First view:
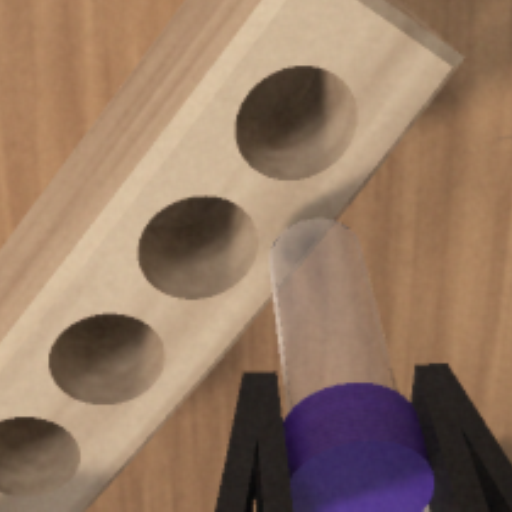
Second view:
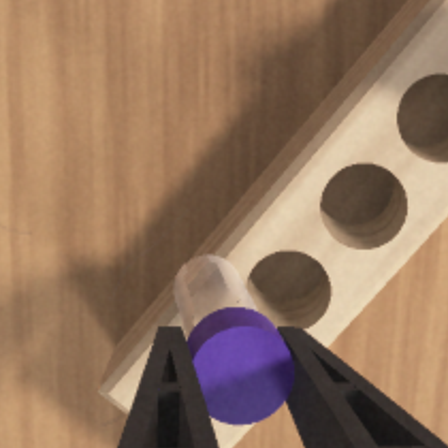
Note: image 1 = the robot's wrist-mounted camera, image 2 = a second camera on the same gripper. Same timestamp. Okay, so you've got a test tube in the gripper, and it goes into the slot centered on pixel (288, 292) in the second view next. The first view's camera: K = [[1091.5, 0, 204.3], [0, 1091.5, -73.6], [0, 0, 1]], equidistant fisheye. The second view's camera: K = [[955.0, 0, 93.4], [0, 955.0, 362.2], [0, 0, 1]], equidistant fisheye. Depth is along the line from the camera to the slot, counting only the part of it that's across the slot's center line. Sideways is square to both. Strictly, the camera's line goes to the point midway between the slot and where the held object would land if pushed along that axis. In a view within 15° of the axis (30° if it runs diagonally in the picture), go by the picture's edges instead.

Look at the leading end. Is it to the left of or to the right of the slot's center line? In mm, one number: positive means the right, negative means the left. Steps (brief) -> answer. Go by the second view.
Leading end at (206, 286), slot at (288, 292)
Gap along the axis ≈ 2.8 mm
Pushed straight in, it lands at (207, 282)
Its miss has a component of 81.2 px to the left
Scale that way ≈ 5.2 px/mm
Offset = 81.2 / 5.2 = 15.6 mm
Answer: -15.6
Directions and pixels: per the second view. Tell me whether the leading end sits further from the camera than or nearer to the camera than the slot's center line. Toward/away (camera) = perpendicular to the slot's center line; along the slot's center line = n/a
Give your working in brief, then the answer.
The second view: leading end at (206, 286), slot at (288, 292)
The first view: leading end at (315, 254), slot at (198, 249)
Let g be the gap along the axis, d the offset away from the second view's camera, and s the offset to the right in the second view
s ≈ -15.6 mm
In the second view it looks -2.4 mm out along the axis: 0.3 g + 0.94 d + 0.13 s = -2.4
In the first view it looks 5.8 mm out along the axis: 0.54 g - 0.81 d - 0.21 s = 5.8
Solving: g = 2.8 mm, d = -1.3 mm
Answer: Nearer
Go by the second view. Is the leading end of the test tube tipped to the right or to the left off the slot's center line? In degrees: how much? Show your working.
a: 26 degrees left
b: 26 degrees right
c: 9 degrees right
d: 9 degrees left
Leading end at (206, 286)
30 mm back along its center line: (227, 339)
If it were straight, that would be at (196, 342)
The difference has a component of 30.8 px to the right
At about 6.24 px/mm, that's 30.8 / 6.24 = 4.9 mm
Its back end leans asin(4.9 / 30) = 9° that way, so its leading end points to the left
Answer: d
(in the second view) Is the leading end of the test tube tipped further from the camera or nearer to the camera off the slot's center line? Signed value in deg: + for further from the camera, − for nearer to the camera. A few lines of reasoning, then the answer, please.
If it were straight, the test tube would be seen about 18° from end-on
It's seen about 18° from end-on
Its back end leans 18 - 18 = 0°
Answer: 0
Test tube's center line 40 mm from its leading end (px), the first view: (352, 454)
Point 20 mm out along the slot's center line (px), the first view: (227, 333)
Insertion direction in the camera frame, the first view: [-0.18, -0.25, 0.95]
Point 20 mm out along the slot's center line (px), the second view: (291, 327)
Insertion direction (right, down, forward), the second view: [0.16, -0.37, 0.91]
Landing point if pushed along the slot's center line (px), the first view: (309, 243)
